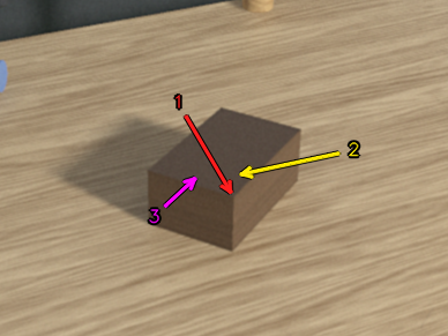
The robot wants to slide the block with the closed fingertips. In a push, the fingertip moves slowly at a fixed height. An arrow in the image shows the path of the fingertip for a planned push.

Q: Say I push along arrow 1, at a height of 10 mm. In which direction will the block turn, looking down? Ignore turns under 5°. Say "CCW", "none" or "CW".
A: CW
